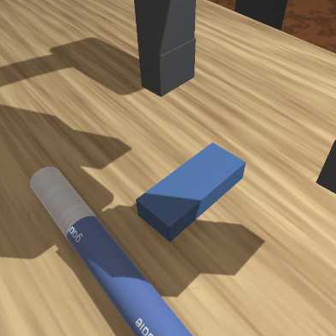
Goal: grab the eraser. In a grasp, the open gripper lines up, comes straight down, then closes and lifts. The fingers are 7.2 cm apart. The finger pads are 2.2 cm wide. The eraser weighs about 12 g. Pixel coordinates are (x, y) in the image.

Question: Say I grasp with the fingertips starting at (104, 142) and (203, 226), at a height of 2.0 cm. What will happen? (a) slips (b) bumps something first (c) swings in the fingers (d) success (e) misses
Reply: e
